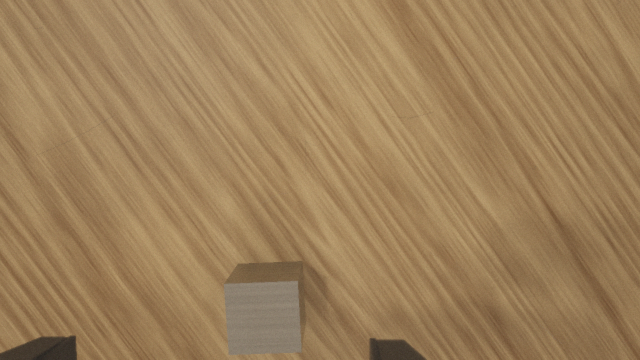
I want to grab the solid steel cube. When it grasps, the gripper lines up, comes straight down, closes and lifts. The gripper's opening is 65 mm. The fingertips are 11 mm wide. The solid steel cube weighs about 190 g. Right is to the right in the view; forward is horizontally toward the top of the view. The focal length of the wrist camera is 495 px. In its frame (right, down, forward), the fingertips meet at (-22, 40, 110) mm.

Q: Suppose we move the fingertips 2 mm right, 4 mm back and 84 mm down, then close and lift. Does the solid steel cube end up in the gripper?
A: No.
